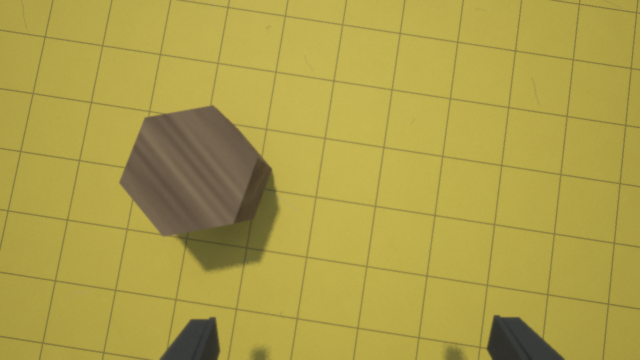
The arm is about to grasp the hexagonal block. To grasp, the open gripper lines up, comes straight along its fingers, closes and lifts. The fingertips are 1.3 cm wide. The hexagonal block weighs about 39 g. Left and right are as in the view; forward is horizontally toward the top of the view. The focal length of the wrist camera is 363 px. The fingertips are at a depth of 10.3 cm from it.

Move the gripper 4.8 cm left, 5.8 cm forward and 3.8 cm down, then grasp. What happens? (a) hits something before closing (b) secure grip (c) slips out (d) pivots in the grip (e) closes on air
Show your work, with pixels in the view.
Open fingertips: (127, 150) and (320, 149)
Their height above the table: 2.4 cm
Way in: clear.
The fingers overlap it by 2.1 cm from their tips.
Width at the pads: 4.7 cm
Once gripped, the pads press on it head-on.
Weight: about 39 g
Center of mass: (206, 174)
The pads can hold that.
Answer: b
